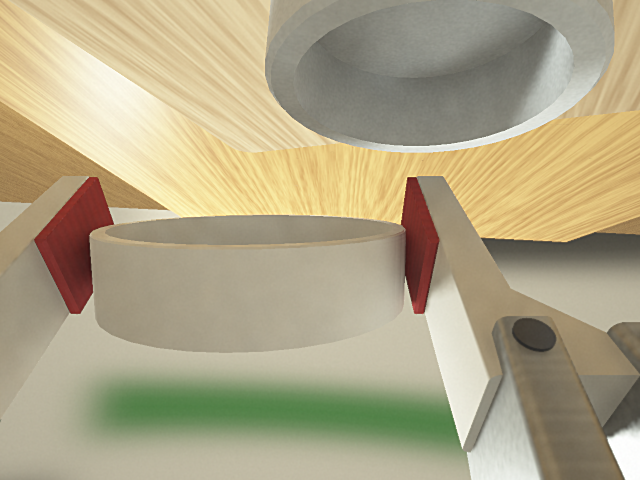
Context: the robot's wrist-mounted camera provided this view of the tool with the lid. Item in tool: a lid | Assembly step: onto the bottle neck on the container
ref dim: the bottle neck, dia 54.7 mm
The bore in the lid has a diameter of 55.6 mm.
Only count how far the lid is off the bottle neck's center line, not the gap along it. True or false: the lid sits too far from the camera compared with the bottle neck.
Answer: True

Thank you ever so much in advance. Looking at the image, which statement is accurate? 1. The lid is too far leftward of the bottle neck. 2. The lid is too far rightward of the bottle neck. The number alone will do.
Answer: 1

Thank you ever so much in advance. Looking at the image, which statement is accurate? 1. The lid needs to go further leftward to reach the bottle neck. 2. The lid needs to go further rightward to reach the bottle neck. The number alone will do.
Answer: 2

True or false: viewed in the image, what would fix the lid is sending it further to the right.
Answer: True

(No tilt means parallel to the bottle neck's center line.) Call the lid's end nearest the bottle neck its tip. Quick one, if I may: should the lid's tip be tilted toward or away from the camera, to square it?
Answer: Away
